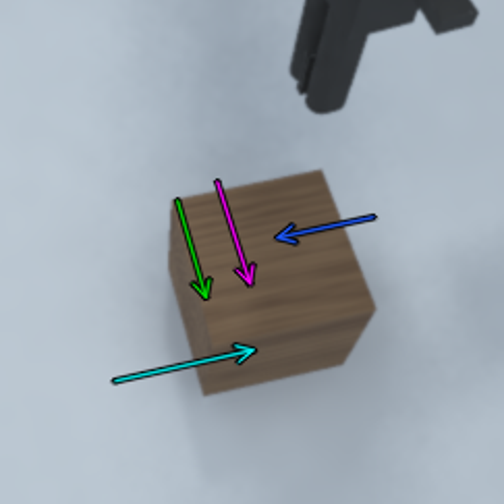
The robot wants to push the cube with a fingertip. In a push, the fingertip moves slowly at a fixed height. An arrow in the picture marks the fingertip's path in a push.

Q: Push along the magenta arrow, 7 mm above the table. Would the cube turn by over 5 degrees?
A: No
